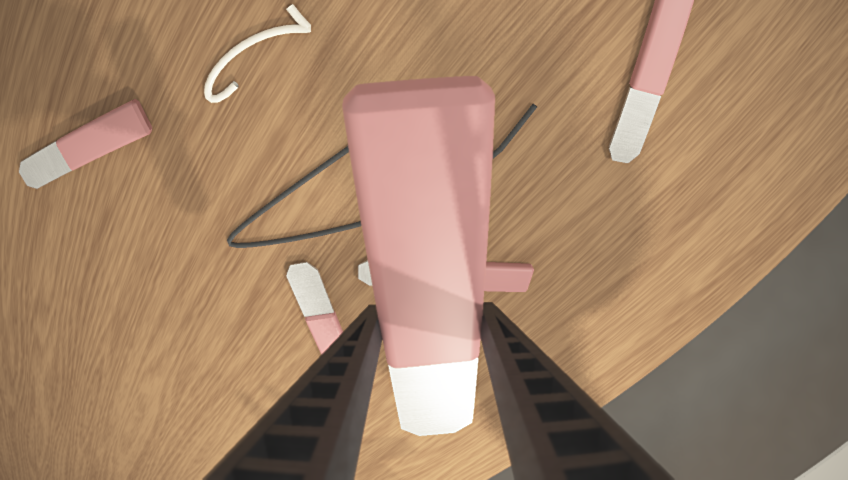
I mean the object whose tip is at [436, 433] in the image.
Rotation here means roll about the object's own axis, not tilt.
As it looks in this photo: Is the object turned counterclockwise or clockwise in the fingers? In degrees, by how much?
Counterclockwise, 4 degrees
